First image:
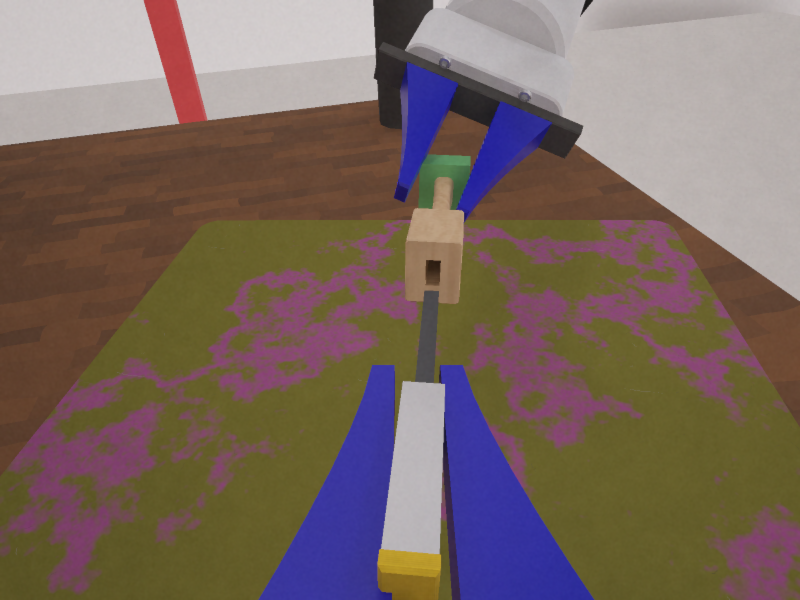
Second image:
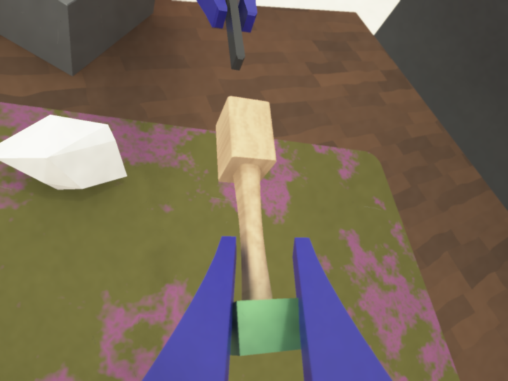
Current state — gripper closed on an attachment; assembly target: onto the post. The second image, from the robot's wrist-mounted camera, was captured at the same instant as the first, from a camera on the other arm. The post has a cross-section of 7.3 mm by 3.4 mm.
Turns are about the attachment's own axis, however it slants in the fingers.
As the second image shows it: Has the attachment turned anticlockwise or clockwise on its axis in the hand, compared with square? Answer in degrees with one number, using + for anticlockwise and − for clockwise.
-19
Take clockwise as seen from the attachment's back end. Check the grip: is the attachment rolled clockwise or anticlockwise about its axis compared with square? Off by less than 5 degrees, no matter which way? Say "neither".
Clockwise
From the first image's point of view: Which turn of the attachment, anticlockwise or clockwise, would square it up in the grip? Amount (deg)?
Clockwise, 19 degrees
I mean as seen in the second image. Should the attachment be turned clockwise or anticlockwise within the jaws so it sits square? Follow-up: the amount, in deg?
Anticlockwise, 19 degrees
